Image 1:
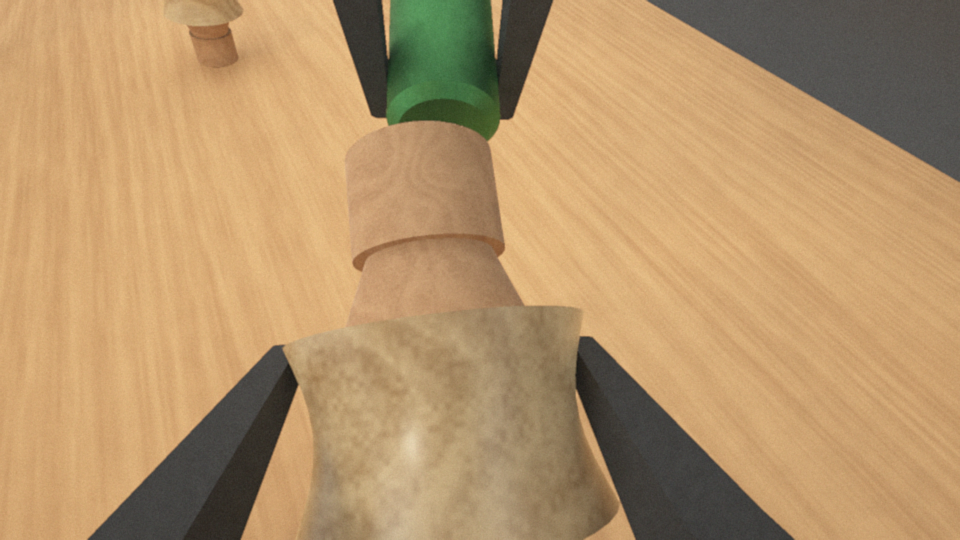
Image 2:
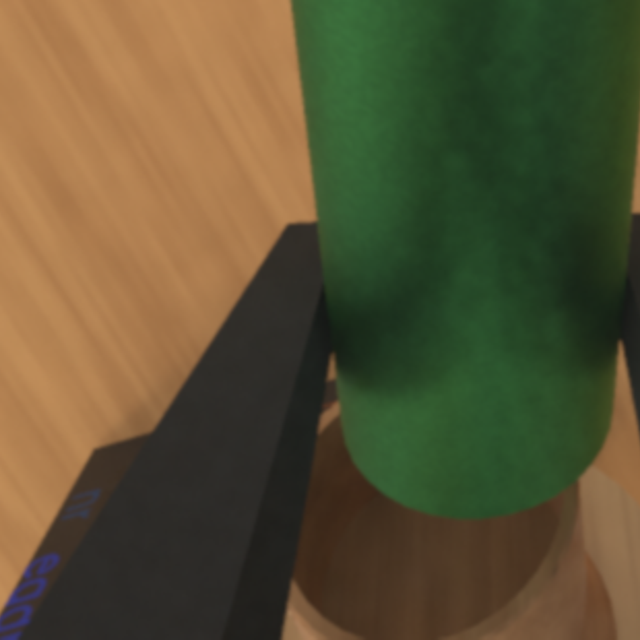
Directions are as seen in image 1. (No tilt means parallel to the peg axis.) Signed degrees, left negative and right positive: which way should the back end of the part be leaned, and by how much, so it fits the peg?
-6°

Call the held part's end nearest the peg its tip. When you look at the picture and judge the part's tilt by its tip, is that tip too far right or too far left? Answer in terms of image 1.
The tip is too far left.

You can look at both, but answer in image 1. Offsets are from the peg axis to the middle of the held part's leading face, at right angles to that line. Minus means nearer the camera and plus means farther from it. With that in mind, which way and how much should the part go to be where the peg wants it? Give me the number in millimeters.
+1 mm

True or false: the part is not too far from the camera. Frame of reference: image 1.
True

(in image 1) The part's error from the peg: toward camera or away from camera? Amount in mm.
Toward camera, 1 mm.

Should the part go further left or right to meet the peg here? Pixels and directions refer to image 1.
right

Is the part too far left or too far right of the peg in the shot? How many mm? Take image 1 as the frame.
Left, 4 mm

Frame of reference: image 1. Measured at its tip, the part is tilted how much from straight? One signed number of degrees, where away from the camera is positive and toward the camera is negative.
-8°

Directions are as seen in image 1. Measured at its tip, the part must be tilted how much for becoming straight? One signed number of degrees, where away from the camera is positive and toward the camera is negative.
+8°
